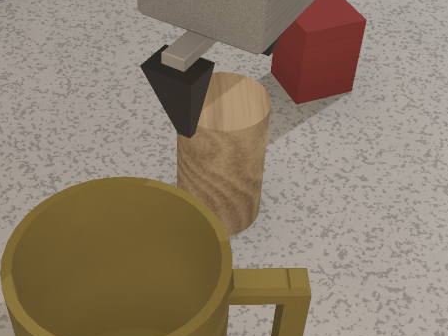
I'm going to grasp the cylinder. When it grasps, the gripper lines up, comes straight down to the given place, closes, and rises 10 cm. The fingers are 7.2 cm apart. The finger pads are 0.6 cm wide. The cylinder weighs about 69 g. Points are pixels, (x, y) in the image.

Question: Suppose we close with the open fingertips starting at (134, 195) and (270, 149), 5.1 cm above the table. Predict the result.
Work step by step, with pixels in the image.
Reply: Way in: a finger hits the cylinder at (269, 108).
Answer: A finger hits the cylinder on the way in.
